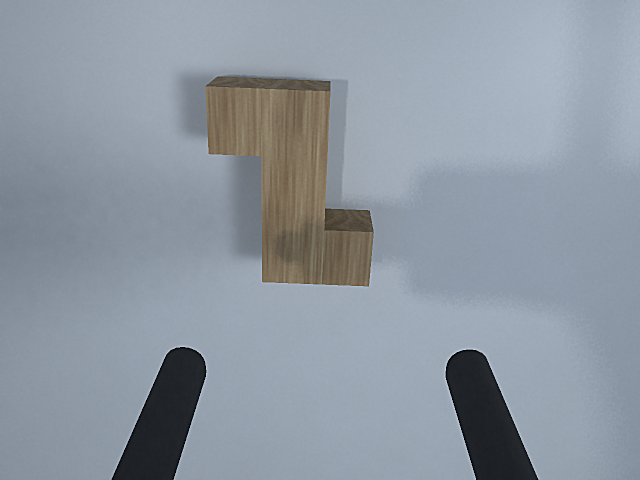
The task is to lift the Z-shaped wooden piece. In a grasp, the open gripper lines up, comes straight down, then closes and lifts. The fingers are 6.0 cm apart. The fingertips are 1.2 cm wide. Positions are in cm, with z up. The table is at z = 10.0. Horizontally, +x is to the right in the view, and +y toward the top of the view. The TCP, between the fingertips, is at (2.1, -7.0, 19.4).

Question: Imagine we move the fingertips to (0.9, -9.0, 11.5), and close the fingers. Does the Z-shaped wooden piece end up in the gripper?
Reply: No

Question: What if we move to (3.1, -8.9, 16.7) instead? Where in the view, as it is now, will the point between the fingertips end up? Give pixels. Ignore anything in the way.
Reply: (358, 360)

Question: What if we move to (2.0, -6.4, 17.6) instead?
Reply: (321, 307)

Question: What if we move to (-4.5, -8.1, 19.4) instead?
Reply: (75, 399)

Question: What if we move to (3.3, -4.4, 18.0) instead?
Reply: (375, 250)
